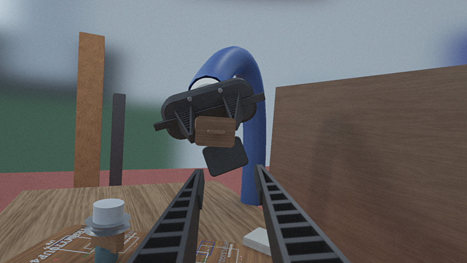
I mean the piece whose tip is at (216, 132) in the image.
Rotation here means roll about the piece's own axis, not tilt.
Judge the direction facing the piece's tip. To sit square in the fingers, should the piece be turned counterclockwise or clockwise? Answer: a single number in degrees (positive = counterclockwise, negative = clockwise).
20

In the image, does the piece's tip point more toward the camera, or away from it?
toward
